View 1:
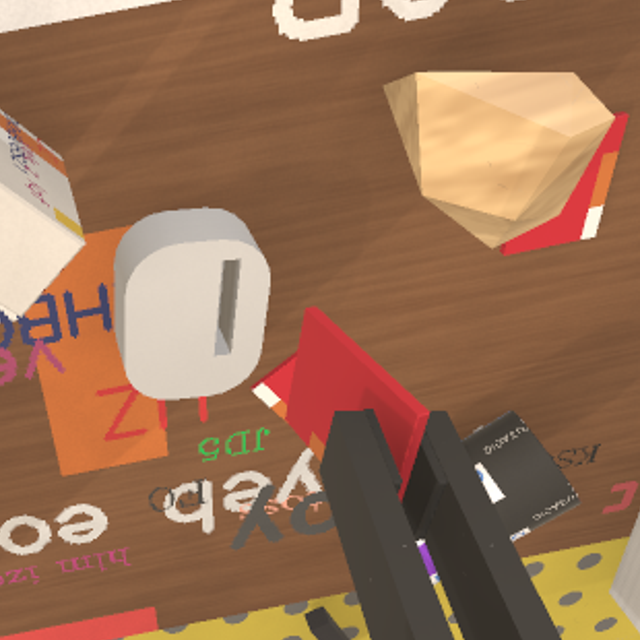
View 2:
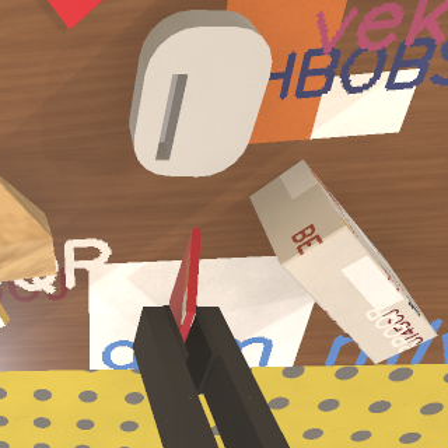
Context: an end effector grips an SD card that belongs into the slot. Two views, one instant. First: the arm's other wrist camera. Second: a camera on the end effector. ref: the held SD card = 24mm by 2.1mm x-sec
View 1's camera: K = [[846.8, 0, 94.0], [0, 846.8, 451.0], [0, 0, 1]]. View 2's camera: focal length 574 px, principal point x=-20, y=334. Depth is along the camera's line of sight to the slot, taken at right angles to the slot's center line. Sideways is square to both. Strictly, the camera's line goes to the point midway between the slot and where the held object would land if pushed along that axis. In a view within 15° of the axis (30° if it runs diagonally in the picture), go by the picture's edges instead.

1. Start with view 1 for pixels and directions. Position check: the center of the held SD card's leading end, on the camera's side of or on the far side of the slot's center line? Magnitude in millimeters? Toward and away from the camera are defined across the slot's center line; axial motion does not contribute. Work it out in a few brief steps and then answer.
View 1: leading end at x=299, y=365, slot at x=226, y=309
View 2: leading end at x=184, y=266, slot at x=170, y=119
Let g be the gap along the axis, d the offset away from view 1's camera, and s the offset to the right in view 1
s ≈ 7.8 mm
In view 1 it looks 14.7 mm out along the axis: 0.59 g + 0.81 d - 0.03 s = 14.7
In view 2 it looks 35.9 mm out along the axis: 0.43 g - 0.9 d = 35.9
Solving: g = 48.4 mm, d = -16.8 mm
=> Camera's side, 16.8 mm
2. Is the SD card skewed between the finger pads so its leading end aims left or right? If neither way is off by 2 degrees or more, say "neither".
Left
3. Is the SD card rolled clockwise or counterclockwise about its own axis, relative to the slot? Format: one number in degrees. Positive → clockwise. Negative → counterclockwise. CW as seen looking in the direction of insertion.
2
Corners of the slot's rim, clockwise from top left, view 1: x=222, y=260, x=241, y=259, x=231, y=354, x=214, y=355
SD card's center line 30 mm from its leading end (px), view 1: x=397, y=468
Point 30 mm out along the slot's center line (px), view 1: x=263, y=385
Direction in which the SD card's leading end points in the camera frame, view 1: [-0.33, -0.61, 0.72]
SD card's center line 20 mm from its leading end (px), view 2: x=179, y=316
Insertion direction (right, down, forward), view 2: [0.10, -0.69, 0.72]
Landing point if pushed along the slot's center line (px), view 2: x=161, y=176
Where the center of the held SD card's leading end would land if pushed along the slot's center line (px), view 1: x=230, y=238
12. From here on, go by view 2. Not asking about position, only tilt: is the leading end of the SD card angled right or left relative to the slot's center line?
Right
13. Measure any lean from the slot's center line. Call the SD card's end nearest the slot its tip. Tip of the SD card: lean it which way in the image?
Left
